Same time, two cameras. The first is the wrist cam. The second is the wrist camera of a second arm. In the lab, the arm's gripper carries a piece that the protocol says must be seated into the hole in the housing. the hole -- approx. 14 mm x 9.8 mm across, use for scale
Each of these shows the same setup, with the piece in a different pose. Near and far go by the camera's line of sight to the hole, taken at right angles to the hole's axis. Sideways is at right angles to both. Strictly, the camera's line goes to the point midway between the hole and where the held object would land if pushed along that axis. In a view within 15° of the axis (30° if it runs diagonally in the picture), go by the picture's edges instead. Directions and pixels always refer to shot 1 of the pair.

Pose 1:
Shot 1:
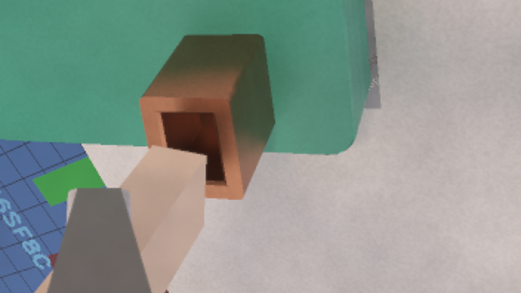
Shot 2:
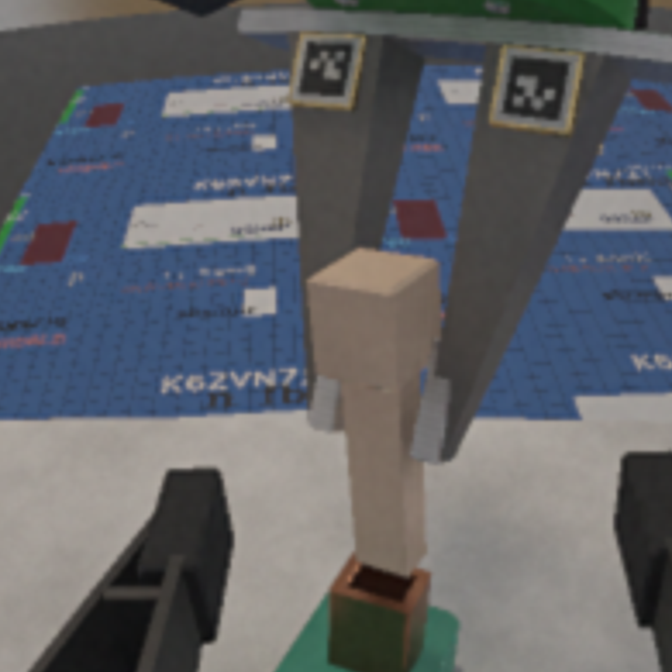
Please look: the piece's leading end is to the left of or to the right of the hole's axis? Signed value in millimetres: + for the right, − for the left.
1
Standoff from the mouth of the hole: 8 mm

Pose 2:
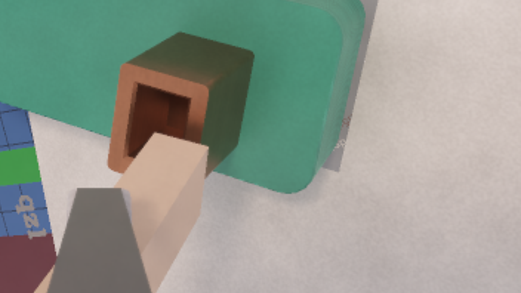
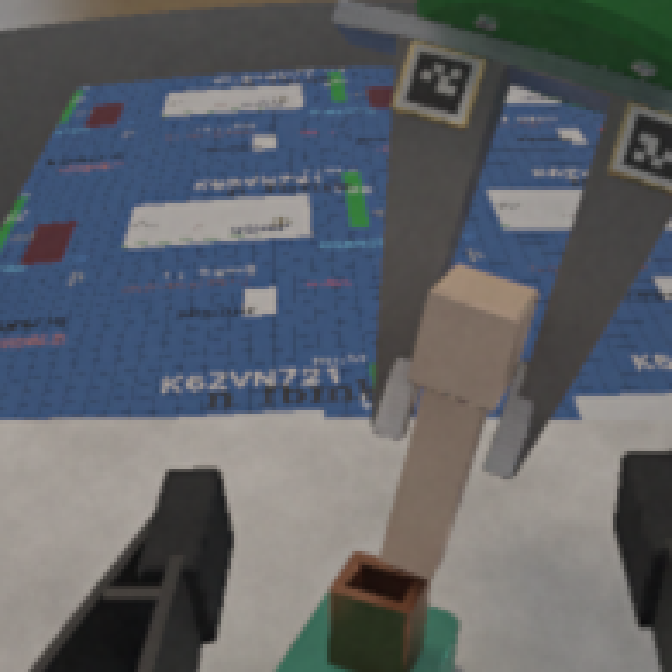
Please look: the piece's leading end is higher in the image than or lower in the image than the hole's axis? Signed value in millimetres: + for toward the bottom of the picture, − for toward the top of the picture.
8
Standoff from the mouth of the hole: 4 mm

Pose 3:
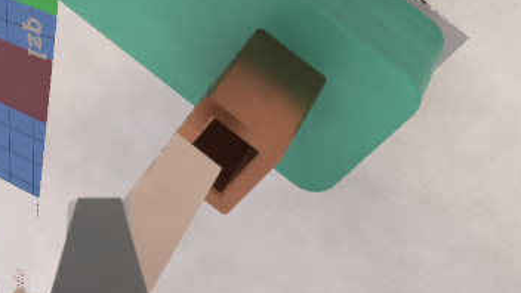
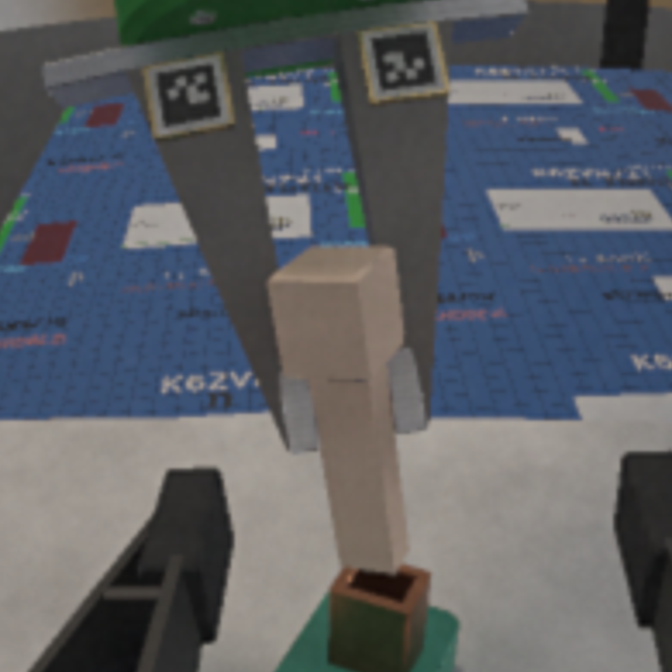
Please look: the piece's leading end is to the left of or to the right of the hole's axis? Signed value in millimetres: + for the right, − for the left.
-4
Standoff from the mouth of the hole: 10 mm

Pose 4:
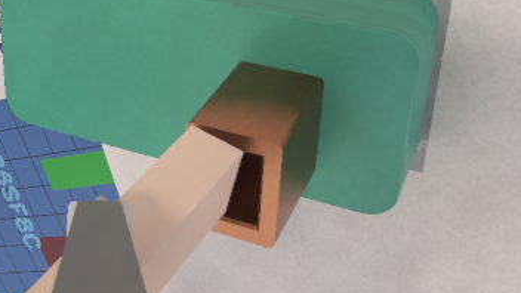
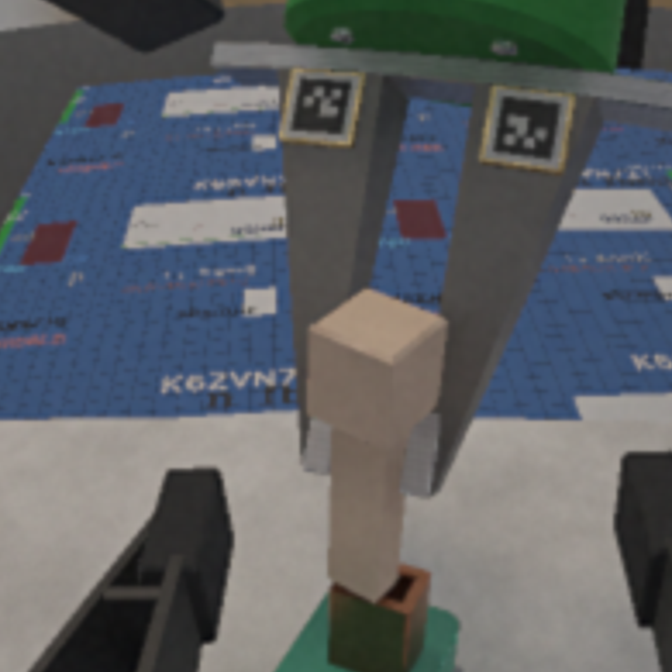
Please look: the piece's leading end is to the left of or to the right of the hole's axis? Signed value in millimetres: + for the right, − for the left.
-5
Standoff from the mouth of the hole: 2 mm

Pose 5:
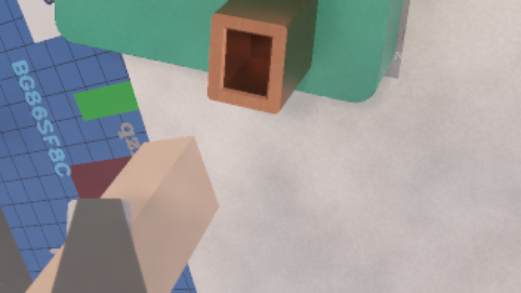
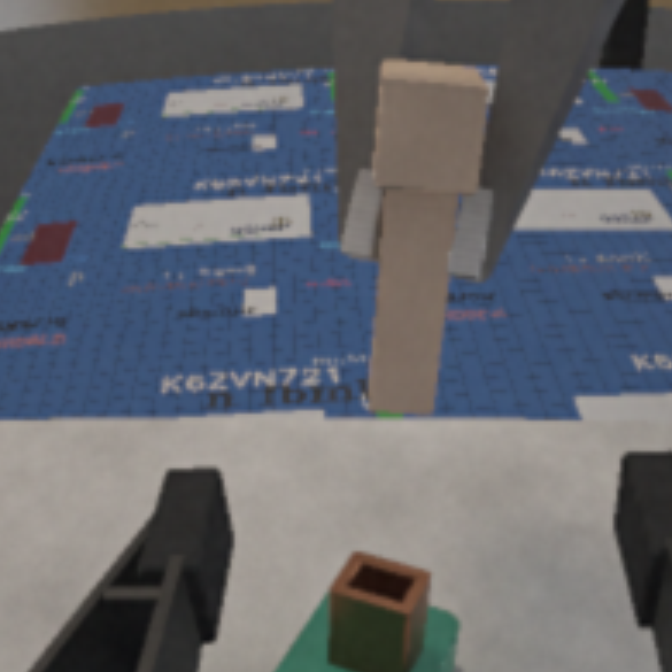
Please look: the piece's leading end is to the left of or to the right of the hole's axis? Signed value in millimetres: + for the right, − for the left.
5
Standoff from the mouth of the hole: 47 mm
